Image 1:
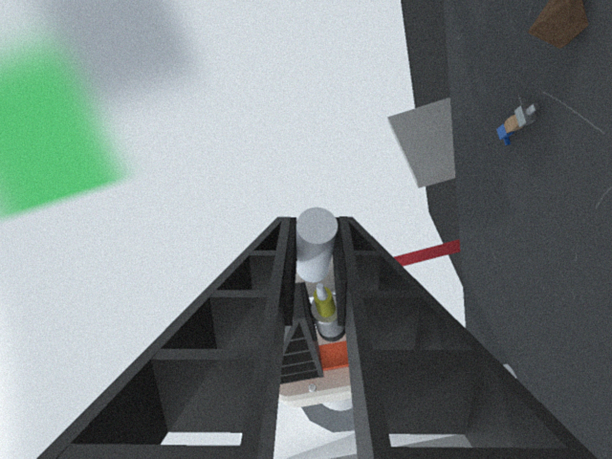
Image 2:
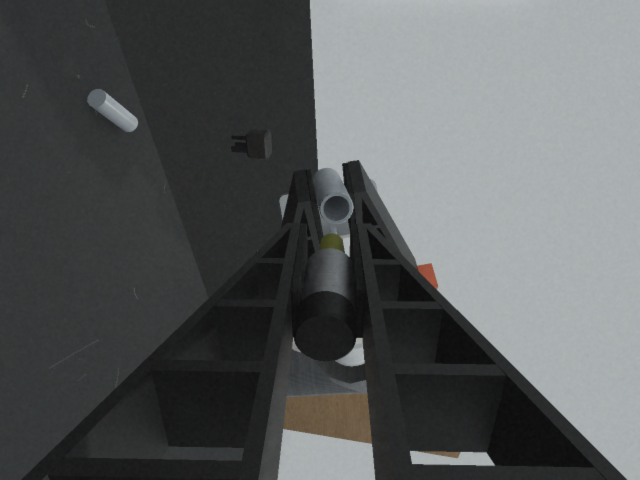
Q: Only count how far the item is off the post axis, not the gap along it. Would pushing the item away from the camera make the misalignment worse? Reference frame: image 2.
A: No
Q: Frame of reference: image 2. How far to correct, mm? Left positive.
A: 1 mm
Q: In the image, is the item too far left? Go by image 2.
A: No
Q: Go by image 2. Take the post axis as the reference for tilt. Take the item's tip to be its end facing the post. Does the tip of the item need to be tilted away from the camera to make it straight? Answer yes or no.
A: yes
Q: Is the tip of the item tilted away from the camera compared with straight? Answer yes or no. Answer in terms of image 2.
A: no
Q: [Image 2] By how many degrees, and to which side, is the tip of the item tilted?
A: 8° to the right
